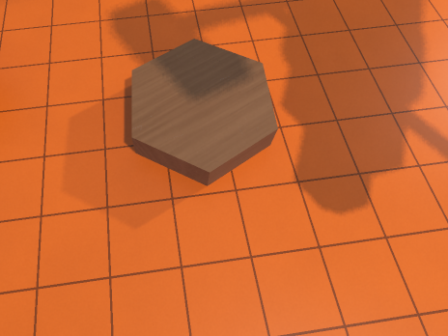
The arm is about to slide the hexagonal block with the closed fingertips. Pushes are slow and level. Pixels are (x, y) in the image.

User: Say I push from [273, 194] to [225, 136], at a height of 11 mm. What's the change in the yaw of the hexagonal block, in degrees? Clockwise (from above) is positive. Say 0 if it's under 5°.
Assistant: 0
